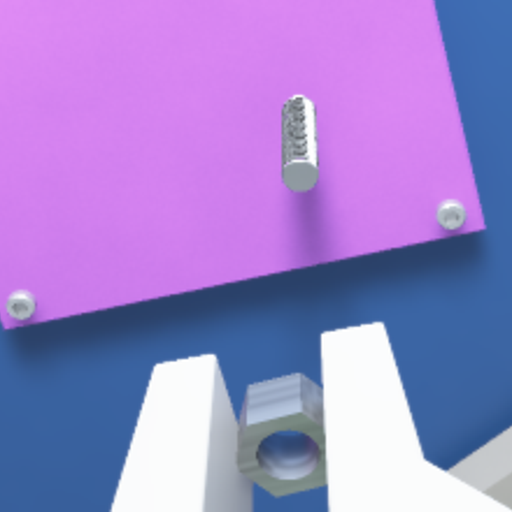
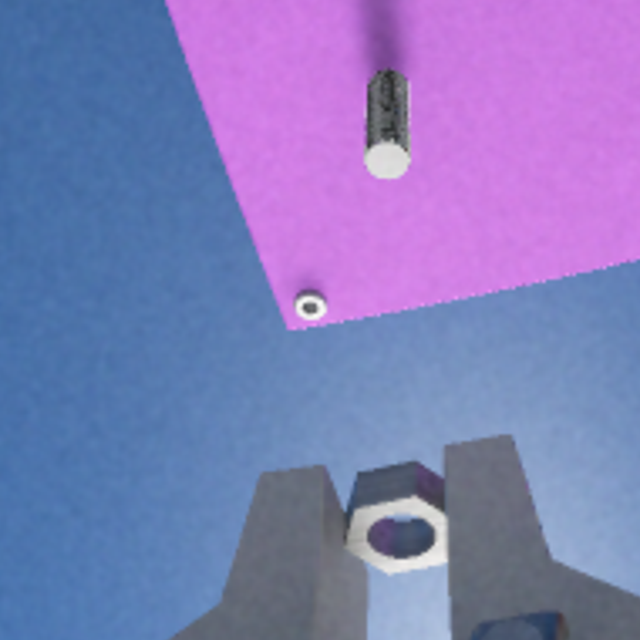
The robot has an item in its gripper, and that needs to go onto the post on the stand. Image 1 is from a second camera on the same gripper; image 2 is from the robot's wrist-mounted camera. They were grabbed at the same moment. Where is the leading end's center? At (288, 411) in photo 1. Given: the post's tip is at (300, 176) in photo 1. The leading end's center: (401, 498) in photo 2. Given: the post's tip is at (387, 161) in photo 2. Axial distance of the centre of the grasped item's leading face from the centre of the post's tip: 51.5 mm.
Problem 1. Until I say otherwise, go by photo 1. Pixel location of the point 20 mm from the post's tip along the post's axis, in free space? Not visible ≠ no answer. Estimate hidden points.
(301, 261)
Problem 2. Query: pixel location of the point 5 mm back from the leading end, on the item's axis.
(288, 454)
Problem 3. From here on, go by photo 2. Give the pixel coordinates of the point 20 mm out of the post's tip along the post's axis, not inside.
(385, 254)
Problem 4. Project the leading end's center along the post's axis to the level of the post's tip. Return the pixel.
(400, 200)
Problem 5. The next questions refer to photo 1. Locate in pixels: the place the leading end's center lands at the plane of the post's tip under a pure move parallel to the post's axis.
(289, 141)
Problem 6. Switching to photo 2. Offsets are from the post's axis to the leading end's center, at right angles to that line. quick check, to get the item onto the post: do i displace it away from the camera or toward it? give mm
toward the camera, 6 mm
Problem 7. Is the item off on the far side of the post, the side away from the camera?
Yes
